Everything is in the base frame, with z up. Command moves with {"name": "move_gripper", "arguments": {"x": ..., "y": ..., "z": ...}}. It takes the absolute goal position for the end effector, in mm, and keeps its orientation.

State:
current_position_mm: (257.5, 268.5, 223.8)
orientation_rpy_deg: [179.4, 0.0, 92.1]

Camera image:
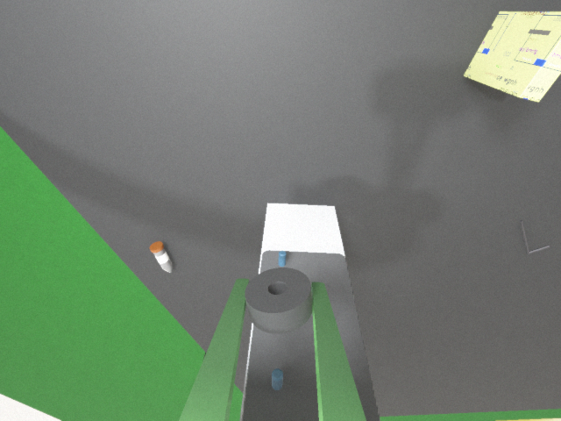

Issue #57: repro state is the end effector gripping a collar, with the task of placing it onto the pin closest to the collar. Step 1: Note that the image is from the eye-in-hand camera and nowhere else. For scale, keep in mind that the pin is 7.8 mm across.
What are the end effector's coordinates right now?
(257.5, 268.5, 223.8)
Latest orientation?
[179.4, 0.0, 92.1]
